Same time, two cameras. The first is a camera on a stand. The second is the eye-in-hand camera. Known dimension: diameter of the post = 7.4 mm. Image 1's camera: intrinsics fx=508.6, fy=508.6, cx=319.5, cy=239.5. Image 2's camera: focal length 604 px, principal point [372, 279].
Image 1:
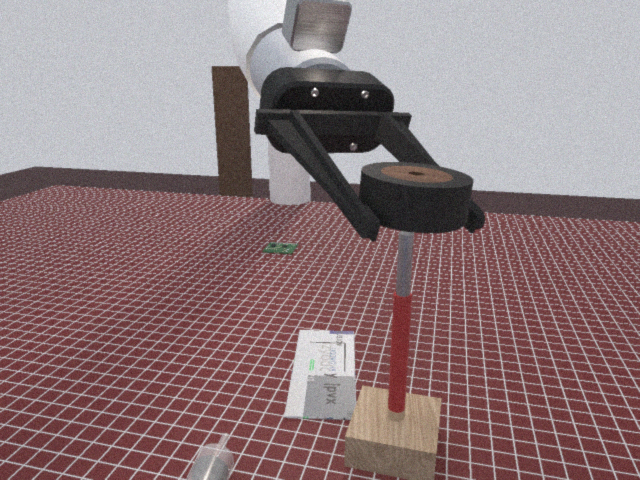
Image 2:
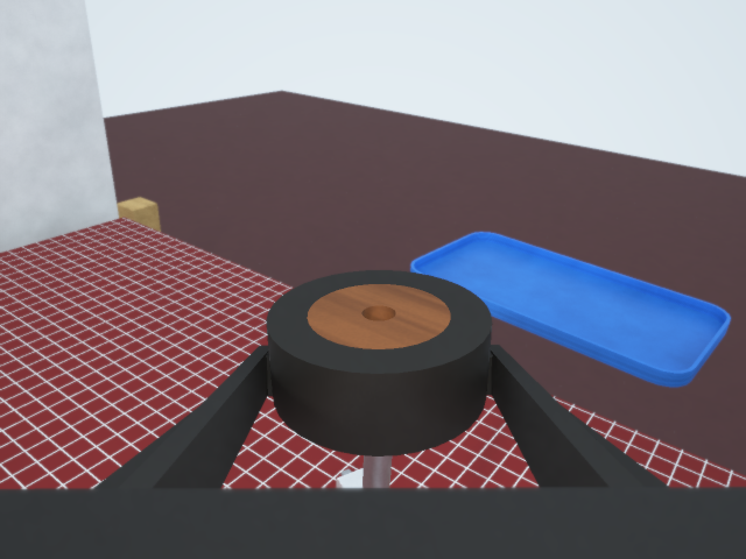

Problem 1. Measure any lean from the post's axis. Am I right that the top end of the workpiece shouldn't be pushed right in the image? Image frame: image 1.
Yes

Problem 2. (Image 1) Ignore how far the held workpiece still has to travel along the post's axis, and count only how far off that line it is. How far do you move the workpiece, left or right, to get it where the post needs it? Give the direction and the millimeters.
1.7 mm left

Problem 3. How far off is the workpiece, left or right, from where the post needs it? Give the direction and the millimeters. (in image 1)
1.7 mm right

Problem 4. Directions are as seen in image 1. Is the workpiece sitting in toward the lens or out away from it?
in

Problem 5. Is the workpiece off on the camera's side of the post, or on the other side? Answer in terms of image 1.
the camera's side

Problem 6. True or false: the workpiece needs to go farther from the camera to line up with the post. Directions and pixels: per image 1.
True
